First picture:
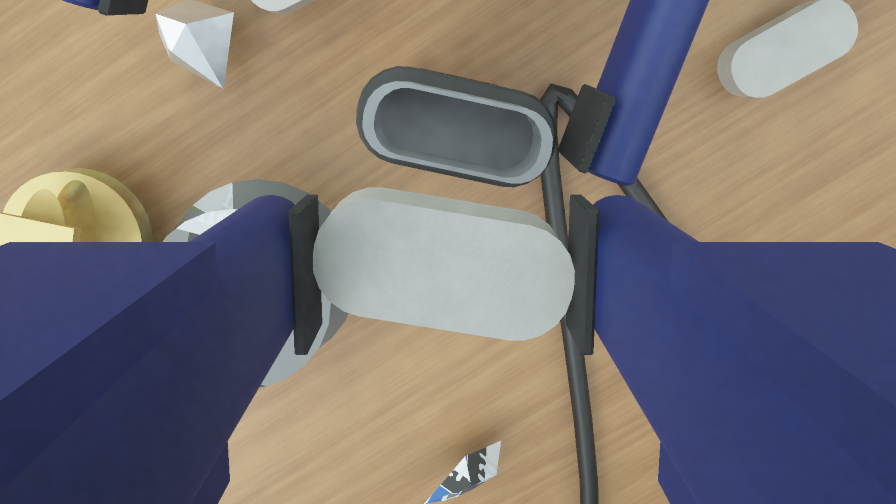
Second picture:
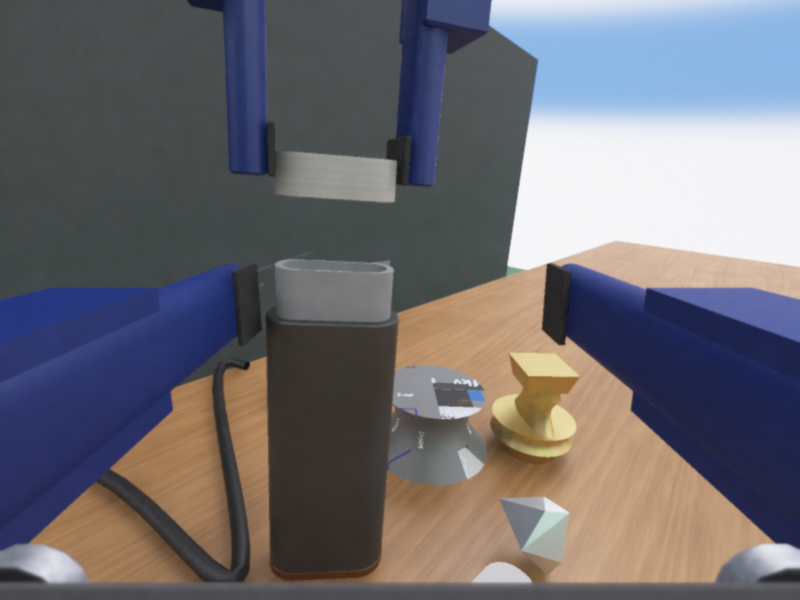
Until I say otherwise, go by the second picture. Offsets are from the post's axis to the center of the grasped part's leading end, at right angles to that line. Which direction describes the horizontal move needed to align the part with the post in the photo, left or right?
Right
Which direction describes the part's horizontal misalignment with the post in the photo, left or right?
Left
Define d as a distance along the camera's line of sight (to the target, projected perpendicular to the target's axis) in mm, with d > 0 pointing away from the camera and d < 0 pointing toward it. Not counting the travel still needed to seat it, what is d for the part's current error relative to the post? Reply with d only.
19
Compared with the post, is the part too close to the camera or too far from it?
Too far
